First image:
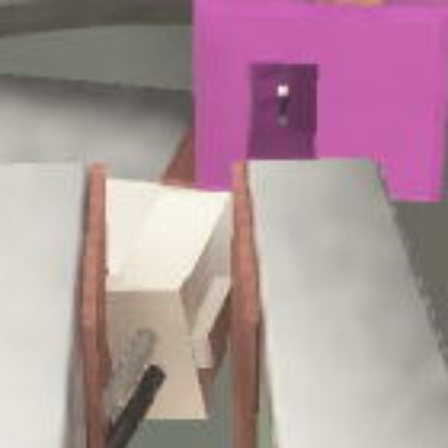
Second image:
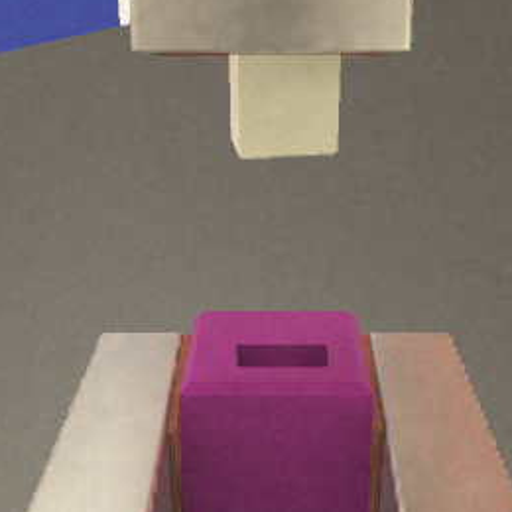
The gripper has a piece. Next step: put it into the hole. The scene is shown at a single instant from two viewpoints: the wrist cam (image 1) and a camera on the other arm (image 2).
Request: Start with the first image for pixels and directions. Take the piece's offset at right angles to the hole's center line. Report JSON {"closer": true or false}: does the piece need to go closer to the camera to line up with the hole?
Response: {"closer": true}

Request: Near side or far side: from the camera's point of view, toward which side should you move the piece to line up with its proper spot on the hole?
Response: Near side

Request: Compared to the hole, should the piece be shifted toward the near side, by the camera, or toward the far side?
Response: Toward the near side, 1 mm.

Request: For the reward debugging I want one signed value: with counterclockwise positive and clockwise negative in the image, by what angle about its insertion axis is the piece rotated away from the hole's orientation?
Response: 10.2°

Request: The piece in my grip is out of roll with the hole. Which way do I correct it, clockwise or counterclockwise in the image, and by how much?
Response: Clockwise, by 10.2°.

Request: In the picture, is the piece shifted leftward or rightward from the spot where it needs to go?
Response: It's shifted leftward.

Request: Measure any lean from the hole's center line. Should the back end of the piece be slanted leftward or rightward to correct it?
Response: It should be slanted rightward.

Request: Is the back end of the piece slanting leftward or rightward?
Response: It slants leftward.

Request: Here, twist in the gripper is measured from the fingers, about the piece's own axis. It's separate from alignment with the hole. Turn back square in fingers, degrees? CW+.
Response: +10.2°

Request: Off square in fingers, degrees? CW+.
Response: -10.2°

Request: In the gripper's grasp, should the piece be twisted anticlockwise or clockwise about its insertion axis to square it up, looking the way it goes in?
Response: Clockwise
